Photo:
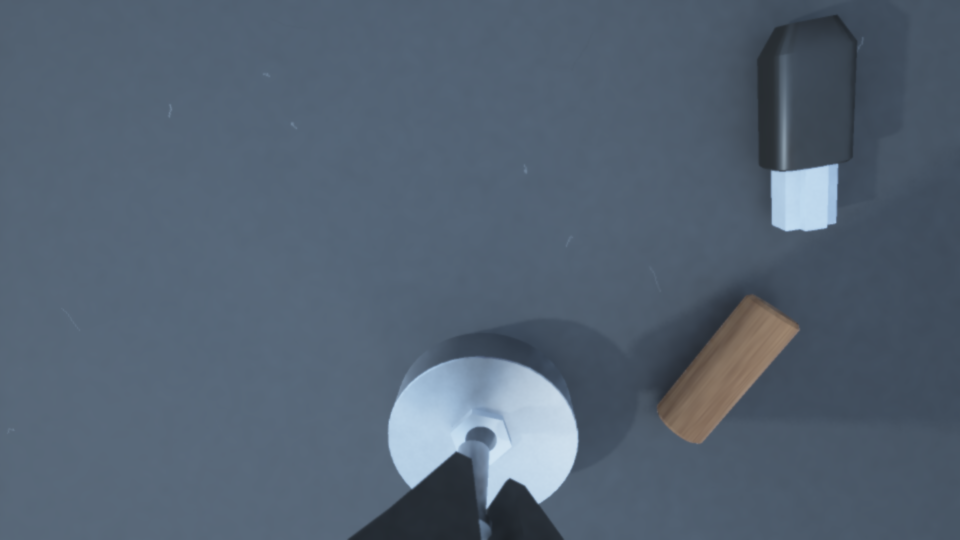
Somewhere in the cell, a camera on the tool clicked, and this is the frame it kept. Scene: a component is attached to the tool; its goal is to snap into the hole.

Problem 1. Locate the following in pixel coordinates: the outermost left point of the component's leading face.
(457, 450)
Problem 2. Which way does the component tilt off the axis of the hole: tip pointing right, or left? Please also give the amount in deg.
Right, 1°
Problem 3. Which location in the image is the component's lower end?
(473, 451)
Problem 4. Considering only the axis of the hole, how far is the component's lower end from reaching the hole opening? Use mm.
7.5 mm
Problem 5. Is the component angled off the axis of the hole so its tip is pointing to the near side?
Yes
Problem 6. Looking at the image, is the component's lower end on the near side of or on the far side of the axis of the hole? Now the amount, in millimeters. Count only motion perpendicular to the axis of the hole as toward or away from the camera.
Near side, 2.0 mm
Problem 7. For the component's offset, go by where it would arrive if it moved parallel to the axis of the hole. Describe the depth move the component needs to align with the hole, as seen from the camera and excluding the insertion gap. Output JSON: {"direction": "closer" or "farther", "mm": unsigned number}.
{"direction": "farther", "mm": 2.0}
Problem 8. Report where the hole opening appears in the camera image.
(481, 439)
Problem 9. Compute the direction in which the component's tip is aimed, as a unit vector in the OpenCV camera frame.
[0.06, -0.50, 0.86]
